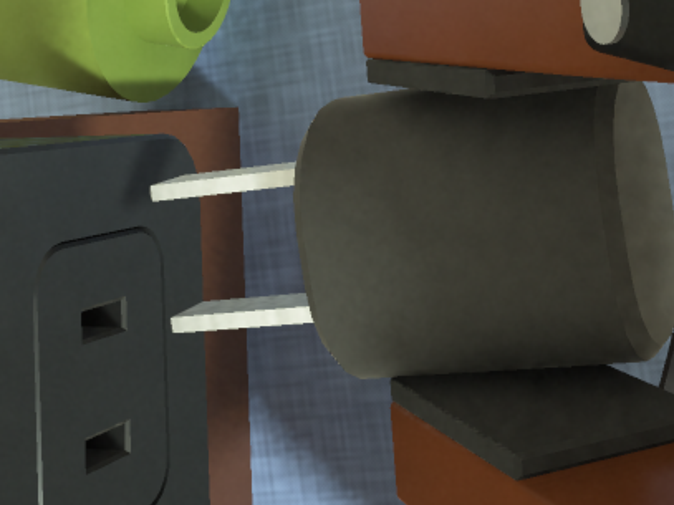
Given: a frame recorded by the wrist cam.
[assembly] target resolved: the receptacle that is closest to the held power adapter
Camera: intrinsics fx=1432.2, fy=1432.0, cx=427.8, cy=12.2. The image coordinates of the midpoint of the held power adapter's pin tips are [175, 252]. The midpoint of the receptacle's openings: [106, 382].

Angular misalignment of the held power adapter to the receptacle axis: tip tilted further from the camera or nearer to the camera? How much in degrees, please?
2° further
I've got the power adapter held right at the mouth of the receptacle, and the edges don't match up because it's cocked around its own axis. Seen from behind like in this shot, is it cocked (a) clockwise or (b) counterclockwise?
b
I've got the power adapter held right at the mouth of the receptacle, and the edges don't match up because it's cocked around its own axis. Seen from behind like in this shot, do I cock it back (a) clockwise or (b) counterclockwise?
a
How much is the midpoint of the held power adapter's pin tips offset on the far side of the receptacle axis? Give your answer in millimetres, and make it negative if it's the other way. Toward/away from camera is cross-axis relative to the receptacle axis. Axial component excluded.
-6
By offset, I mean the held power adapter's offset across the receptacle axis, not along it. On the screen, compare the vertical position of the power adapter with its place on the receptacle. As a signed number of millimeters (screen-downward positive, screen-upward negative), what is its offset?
-13 mm
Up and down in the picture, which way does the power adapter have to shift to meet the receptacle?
Down
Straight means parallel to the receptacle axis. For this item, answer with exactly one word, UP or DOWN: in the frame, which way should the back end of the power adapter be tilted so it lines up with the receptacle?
DOWN
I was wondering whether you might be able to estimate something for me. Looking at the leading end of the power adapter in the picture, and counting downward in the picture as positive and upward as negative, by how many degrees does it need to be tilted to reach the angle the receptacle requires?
-5°
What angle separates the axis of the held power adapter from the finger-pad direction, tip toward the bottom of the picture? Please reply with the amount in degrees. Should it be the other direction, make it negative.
5
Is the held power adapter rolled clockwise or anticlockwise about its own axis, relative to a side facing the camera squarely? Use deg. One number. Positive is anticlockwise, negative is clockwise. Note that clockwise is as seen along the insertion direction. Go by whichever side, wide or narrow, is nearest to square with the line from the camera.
9
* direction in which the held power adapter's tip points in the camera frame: [-0.93, 0.14, 0.34]
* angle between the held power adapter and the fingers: 46°
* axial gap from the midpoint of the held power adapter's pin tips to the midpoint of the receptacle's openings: 10 mm
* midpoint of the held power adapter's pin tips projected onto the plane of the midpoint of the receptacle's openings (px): [82, 252]
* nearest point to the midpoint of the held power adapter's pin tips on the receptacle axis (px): [197, 386]
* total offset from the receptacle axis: 14 mm
